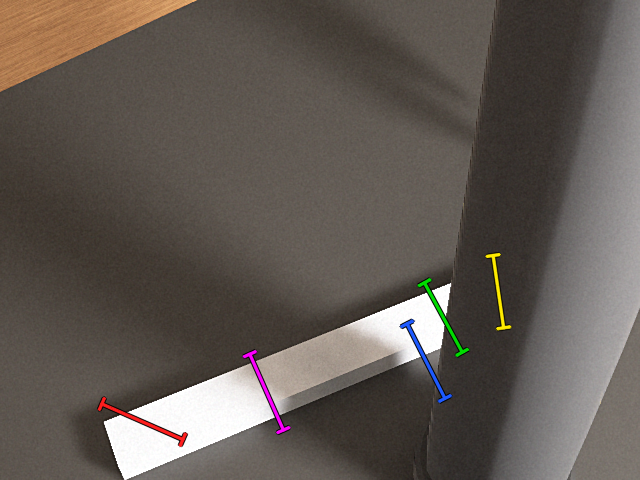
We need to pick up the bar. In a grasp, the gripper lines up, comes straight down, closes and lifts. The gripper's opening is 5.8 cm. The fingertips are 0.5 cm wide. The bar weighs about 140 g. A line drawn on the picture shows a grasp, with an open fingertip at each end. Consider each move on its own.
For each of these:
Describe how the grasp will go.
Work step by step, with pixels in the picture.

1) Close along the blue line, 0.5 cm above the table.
Open fingertips: [407, 323] and [444, 398]
Way in: a finger hits the bar at [404, 313].
Answer: A finger hits the bar on the way in.

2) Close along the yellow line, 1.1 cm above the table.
Open fingertips: [503, 327] and [493, 255]
Way in: clear.
The fingers overlap it by 0.6 cm from their tips.
Width at the pads: 3.6 cm
Once gripped, the pads press on it about 25° from head-on.
Weight: about 140 g
Center of mass: [328, 363], 12.2 cm horizontally from the middle of where it's gripped
That's more twist than the pads can resist.
Answer: It swings in the fingers, since they grip too far from its center of mass.

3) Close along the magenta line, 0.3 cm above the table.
Open fingertips: [249, 354] and [283, 430]
Way in: clear.
The fingers overlap it by 1.5 cm from their tips.
Width at the pads: 3.0 cm
Once gripped, the pads press on it head-on.
Weight: about 140 g
Center of mass: [328, 363], 4.2 cm horizontally from the middle of where it's gripped
The pads can hold that.
Answer: It's held firmly, and lifts cleanly.
